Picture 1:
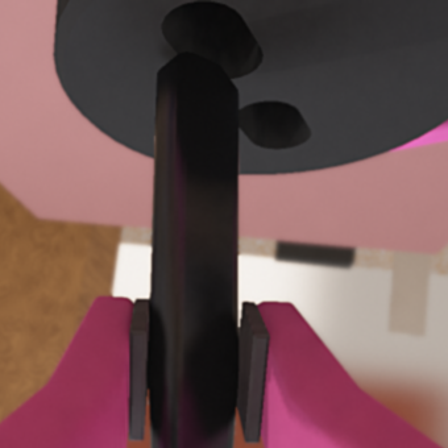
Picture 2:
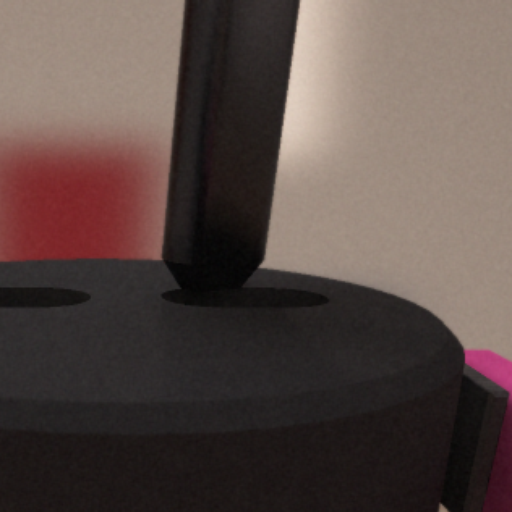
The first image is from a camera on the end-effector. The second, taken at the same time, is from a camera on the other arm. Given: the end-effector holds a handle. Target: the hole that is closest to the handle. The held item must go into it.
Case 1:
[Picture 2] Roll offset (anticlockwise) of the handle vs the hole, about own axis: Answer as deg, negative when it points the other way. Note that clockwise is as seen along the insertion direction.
30
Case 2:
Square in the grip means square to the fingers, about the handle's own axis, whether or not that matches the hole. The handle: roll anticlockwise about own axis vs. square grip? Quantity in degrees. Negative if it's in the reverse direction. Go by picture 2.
-31
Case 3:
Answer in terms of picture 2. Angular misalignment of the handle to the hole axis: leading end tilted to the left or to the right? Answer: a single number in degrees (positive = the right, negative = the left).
-3
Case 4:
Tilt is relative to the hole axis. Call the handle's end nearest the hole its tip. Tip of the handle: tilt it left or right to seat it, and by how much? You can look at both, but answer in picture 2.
Right by 3°
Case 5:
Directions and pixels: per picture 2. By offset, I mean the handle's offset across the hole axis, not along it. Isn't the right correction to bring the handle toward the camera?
Yes
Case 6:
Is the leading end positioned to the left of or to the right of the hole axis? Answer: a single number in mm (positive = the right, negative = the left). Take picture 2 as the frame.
-4.5
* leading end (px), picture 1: (198, 65)
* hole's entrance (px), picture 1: (214, 44)
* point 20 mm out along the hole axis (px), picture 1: (212, 155)
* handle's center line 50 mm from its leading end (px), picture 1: (194, 341)
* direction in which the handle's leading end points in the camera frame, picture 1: [0.02, -0.97, 0.23]
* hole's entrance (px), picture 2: (244, 296)
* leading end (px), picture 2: (210, 286)
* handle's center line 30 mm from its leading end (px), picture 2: (237, 51)
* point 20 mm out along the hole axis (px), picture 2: (255, 139)
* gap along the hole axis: 0.5 mm
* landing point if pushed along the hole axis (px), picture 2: (210, 290)
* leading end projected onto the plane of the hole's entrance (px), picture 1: (198, 62)
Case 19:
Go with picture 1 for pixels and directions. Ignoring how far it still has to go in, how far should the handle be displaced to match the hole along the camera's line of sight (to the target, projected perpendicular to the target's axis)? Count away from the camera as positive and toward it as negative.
-5.3 mm
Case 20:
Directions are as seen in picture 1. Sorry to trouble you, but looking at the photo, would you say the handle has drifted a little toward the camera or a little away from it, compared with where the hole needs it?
away
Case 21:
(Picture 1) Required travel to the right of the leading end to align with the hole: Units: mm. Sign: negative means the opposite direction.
2.6
